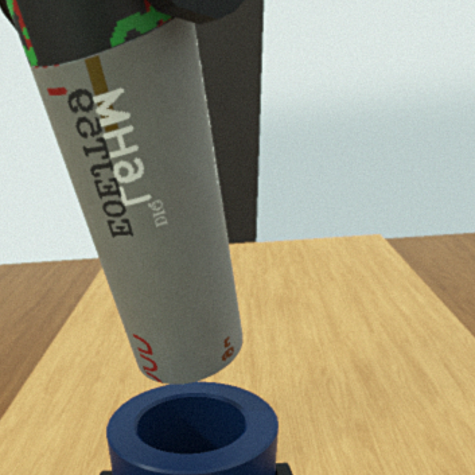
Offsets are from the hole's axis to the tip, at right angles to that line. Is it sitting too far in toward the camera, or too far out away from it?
Too far out away from it

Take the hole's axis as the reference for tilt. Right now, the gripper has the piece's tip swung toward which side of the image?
Right

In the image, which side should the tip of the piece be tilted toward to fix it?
Left

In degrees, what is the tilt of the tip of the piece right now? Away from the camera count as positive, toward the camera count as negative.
+13°
